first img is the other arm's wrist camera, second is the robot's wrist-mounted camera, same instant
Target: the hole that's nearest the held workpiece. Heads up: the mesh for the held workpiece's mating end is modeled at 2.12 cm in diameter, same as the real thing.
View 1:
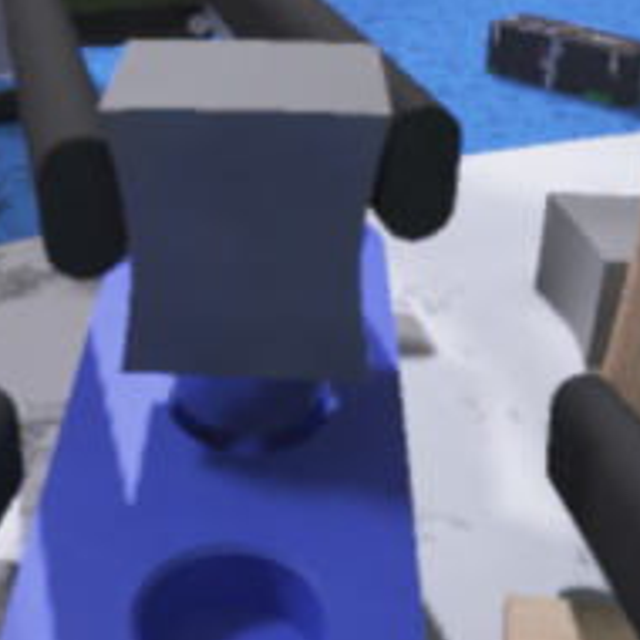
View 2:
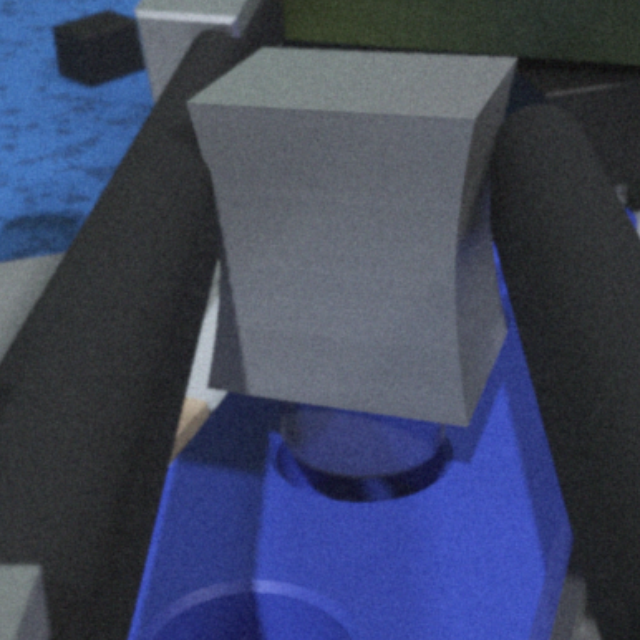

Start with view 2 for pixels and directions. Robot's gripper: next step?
It's lined up and straight, so push it straight in.
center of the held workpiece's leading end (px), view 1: [248, 389]
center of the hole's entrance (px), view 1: [249, 400]
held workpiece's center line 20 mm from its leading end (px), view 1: [248, 269]
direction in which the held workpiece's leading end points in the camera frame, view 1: [0.04, 0.73, 0.68]
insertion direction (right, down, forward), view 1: [0.04, 0.73, 0.68]
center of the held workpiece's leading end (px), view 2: [362, 435]
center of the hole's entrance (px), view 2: [360, 450]
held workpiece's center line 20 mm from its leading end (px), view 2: [360, 296]
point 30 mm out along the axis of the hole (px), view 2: [357, 238]
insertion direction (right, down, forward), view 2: [0.06, 0.91, 0.40]
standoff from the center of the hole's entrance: 2.2 mm
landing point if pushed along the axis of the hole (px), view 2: [362, 449]
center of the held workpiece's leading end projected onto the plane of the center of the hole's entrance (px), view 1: [248, 401]
